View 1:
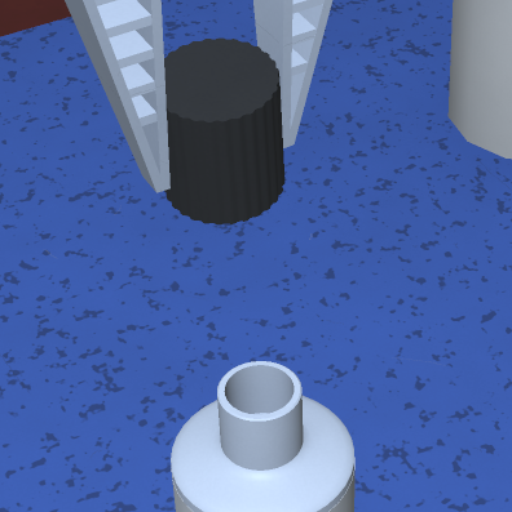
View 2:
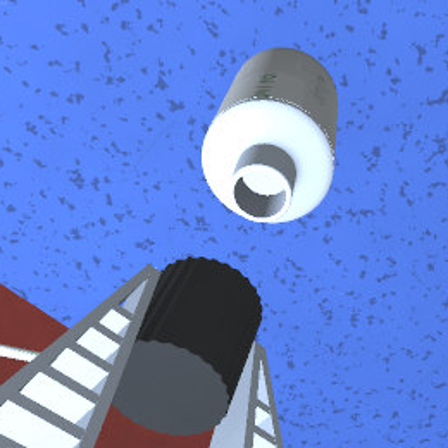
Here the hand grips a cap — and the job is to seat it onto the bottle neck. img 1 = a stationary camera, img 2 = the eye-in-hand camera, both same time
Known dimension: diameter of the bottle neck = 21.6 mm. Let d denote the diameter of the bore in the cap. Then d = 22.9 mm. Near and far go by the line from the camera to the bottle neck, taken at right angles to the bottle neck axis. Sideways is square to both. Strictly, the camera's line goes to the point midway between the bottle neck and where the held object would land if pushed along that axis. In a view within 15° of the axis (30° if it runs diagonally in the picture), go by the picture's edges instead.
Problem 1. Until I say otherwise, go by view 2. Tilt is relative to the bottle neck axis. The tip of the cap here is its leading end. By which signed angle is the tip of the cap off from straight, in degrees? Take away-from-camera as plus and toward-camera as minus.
-3°
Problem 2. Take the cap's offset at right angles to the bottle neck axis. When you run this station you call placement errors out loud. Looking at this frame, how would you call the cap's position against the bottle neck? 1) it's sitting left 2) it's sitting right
1
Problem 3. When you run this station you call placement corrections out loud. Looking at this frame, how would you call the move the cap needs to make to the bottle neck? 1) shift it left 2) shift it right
2
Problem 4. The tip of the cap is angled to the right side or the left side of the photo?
It is angled to the right side.
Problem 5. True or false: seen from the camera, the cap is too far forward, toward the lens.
True
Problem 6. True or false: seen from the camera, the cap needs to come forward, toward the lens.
False
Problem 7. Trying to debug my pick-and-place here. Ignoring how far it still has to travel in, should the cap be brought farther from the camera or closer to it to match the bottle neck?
Farther
